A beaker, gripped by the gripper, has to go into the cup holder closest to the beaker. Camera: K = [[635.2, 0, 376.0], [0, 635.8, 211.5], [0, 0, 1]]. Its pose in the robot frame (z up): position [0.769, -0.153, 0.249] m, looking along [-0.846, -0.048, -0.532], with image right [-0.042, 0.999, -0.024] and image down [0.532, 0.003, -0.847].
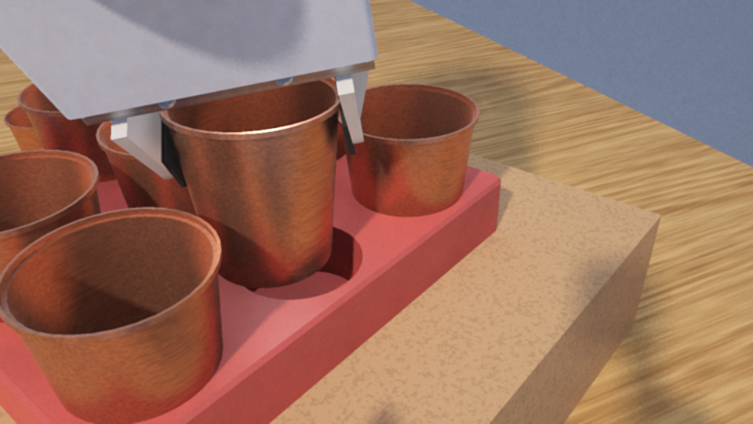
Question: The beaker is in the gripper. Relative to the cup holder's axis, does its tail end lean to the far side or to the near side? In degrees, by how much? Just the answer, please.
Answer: 0.1° to the far side

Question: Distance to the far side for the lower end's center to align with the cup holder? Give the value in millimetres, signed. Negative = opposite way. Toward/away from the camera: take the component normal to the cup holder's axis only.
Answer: -2.9

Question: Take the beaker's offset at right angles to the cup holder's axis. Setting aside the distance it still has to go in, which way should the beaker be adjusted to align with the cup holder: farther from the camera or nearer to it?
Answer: Nearer

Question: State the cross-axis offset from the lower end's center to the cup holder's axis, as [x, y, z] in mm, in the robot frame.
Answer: [0.6, 10.1, 0.0]

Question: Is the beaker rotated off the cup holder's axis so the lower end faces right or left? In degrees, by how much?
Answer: 0.3° left

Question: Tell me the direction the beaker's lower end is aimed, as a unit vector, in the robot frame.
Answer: [0.00, -0.01, -1.00]

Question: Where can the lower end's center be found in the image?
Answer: (272, 251)

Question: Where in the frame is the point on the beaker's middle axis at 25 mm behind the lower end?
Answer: (265, 196)

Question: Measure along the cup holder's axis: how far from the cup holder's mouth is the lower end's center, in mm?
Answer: 2.9 mm

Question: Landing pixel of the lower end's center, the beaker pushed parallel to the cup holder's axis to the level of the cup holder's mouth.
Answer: (273, 257)

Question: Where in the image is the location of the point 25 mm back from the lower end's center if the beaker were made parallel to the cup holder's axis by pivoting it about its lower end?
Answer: (265, 196)
